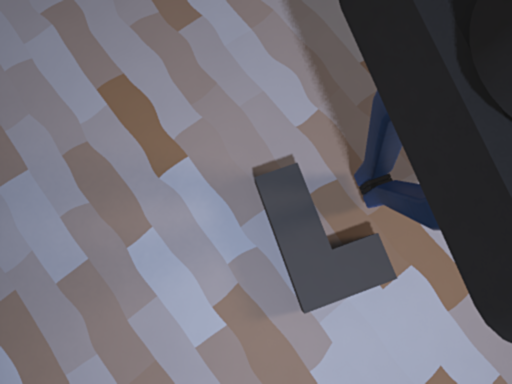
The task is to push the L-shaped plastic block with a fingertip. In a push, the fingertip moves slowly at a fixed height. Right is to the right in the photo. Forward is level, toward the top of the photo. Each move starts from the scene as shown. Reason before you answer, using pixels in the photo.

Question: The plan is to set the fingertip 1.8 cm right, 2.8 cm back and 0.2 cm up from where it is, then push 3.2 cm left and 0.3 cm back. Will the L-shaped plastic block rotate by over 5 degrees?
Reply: Center of mass: [315, 243]
Path: [406, 234] to [350, 240]
Looking along the push, its line passes 0.1 cm left of the center of mass.
That leaves almost no lever to turn it.
Answer: No.

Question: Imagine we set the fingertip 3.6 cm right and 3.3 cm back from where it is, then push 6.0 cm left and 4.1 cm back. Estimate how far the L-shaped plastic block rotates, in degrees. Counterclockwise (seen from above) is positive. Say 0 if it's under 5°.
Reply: Center of mass: [315, 243]
Path: [435, 243] to [336, 318]
Looking along the push, its line passes 4.0 cm left of the center of mass.
Pushing on the left turns it clockwise.
Answer: -39

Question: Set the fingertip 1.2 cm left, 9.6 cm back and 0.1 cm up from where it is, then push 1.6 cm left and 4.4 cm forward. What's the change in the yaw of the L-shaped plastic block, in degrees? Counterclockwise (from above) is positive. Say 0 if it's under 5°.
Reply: Center of mass: [315, 243]
Path: [360, 359] to [328, 276]
The line of the push goes through the center of mass.
That leaves almost no lever to turn it.
Answer: 0

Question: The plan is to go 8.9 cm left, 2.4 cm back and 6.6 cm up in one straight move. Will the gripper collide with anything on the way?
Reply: Path of the gripper's tip: [370, 187] to [204, 211]
Height above the table: 0.8 cm to 7.4 cm
Nothing is in the way.
Answer: No.

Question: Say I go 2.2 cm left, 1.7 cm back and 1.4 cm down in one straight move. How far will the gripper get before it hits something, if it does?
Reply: Path of the gripper's tip: [370, 187] to [330, 218]
Height above the table: 0.8 cm to -0.6 cm
After 1.8 cm, a finger hits the table at [357, 202].
Answer: About 1.8 cm

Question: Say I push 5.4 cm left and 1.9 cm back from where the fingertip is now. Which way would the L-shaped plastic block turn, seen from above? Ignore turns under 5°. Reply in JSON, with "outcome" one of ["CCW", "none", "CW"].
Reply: Center of mass: [315, 243]
Path: [370, 187] to [281, 218]
Looking along the push, its line passes 2.0 cm right of the center of mass.
Pushing on the right turns it counterclockwise.
Answer: {"outcome": "CCW"}

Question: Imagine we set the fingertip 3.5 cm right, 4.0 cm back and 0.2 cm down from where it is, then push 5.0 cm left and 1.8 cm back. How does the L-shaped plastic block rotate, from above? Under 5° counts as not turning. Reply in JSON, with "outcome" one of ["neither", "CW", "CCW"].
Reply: Center of mass: [315, 243]
Path: [433, 256] to [349, 288]
Looking along the push, its line passes 3.0 cm left of the center of mass.
Pushing on the left turns it clockwise.
Answer: {"outcome": "CW"}

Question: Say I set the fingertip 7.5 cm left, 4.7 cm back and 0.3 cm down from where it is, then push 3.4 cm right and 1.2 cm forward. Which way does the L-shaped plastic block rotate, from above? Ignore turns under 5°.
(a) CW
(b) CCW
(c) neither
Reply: Center of mass: [315, 243]
Path: [245, 268] to [303, 247]
The line of the push goes through the center of mass.
That leaves almost no lever to turn it.
Answer: c
